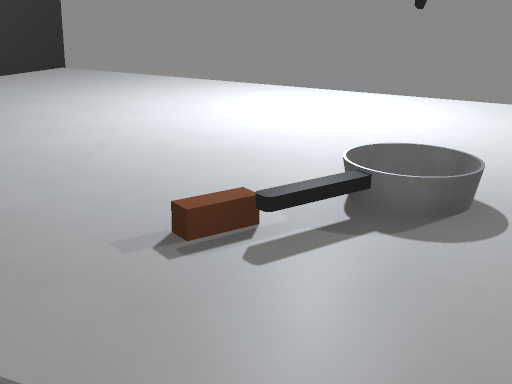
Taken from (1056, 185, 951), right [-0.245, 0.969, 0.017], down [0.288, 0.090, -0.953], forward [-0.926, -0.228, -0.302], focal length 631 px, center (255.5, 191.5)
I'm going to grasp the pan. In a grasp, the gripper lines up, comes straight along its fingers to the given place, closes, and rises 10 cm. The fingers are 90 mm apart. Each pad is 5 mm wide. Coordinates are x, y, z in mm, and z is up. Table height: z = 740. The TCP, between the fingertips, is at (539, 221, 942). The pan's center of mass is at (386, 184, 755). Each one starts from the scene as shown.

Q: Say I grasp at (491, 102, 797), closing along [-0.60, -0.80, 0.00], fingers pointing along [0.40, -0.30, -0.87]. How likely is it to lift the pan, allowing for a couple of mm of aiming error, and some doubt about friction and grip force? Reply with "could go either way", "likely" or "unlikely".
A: unlikely

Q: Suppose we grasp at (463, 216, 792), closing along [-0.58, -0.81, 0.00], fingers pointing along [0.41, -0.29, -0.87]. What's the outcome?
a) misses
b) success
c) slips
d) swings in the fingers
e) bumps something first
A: a
